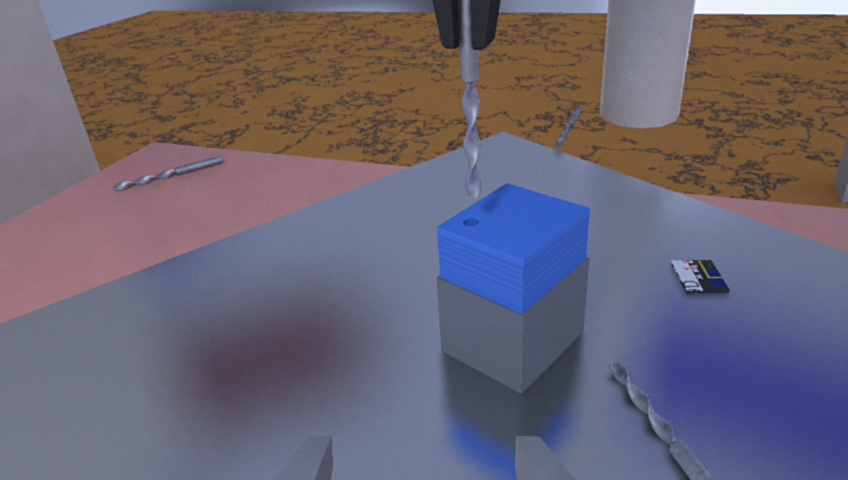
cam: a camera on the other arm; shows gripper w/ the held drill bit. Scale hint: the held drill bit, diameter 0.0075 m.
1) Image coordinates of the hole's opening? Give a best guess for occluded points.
(470, 222)

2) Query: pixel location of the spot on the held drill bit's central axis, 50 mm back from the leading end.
(470, 85)

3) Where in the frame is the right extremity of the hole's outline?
(478, 221)

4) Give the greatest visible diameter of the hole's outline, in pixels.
16 px

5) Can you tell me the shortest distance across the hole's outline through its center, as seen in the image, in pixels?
8 px

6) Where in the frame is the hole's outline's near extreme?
(470, 226)

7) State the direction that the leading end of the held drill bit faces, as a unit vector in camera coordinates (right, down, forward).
[0.07, 0.86, 0.51]

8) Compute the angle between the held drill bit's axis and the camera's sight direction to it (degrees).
63°

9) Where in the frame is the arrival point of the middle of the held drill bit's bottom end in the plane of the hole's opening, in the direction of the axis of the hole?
(474, 229)

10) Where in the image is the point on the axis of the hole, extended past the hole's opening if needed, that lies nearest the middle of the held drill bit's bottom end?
(469, 188)

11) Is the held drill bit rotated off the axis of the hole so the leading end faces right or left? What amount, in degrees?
0°

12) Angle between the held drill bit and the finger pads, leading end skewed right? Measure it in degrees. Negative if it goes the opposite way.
0

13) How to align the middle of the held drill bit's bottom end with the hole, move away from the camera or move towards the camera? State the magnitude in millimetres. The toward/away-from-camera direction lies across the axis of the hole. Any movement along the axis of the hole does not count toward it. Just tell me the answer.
Away, 7 mm

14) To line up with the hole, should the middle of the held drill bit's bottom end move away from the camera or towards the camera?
Away
